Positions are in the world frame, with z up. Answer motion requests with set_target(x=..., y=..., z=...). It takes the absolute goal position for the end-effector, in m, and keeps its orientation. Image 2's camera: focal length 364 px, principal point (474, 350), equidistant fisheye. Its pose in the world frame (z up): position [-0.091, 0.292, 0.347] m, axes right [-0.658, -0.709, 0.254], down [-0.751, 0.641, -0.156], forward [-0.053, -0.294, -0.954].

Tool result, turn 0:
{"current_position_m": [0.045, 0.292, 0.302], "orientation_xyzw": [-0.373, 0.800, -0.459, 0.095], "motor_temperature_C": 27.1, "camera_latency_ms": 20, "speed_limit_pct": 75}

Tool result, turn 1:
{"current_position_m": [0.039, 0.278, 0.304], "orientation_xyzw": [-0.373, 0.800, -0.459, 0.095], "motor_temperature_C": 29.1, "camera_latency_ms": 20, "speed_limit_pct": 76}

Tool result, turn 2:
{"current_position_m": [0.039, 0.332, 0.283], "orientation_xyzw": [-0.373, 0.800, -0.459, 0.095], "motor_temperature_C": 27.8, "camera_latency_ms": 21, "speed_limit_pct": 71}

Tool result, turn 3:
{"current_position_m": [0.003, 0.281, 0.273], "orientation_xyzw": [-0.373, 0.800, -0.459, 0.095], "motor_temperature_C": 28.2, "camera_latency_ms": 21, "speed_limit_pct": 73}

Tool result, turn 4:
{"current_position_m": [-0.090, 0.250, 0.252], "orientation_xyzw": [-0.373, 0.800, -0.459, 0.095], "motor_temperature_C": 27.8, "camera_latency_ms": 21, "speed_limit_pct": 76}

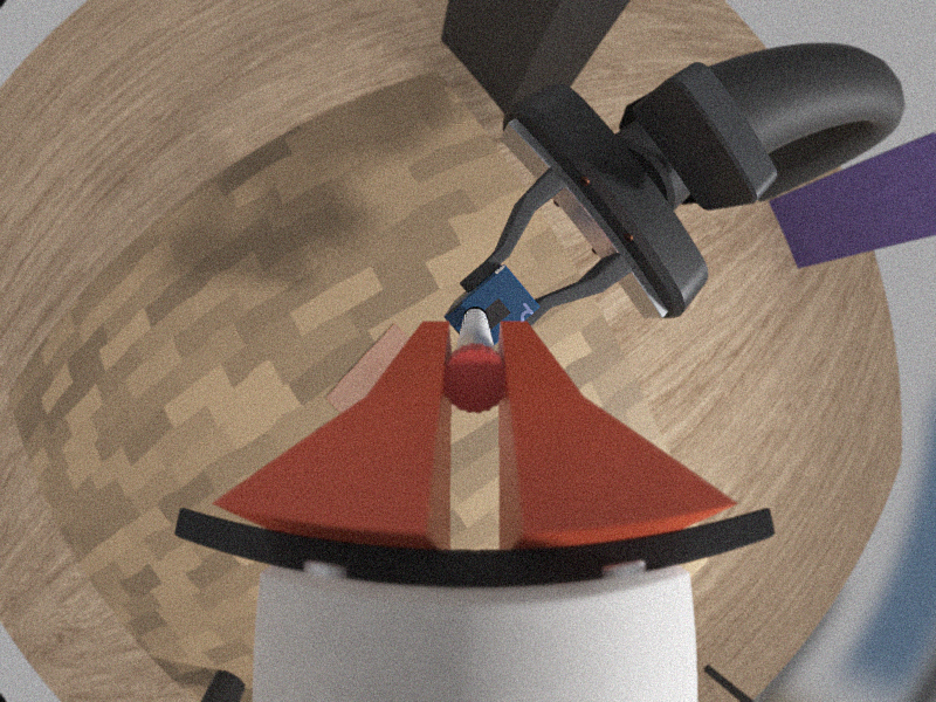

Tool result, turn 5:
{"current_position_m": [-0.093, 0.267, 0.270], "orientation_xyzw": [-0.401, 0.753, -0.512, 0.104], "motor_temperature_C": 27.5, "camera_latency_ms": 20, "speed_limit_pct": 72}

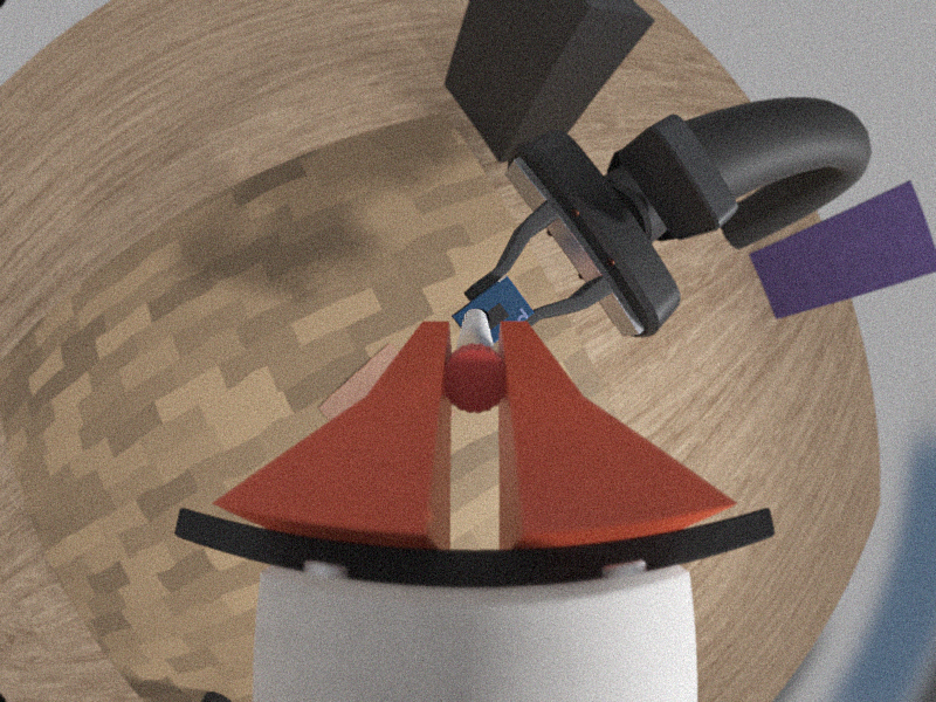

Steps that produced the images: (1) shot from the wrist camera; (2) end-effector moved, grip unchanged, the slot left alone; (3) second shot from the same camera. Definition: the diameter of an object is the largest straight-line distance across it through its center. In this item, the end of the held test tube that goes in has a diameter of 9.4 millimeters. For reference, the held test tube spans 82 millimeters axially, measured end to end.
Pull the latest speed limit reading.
72%
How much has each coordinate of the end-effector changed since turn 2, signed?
[-0.132, -0.065, -0.013]
